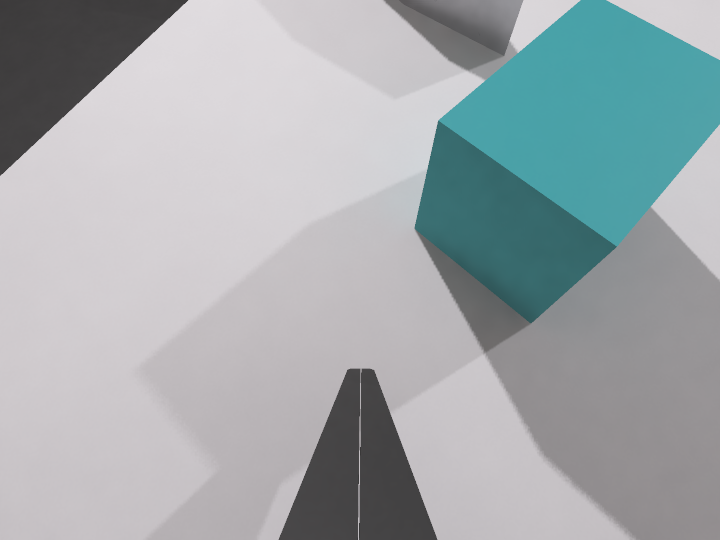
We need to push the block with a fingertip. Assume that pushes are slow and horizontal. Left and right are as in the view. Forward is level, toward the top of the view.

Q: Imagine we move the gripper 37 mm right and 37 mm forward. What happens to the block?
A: It slides along with almost no turn.
